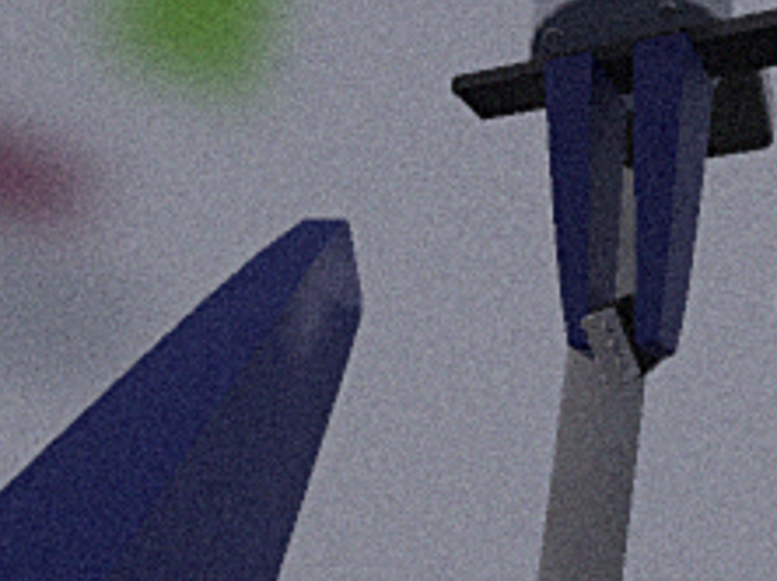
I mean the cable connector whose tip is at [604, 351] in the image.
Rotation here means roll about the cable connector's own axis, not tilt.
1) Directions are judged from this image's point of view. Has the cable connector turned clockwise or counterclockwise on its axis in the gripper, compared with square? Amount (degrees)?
16 deg counterclockwise

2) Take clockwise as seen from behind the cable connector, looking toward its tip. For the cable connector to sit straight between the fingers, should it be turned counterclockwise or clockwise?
Counterclockwise

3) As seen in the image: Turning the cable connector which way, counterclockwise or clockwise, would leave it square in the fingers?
Clockwise

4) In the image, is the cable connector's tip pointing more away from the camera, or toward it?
Toward

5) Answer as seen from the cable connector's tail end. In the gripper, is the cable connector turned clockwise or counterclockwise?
Clockwise
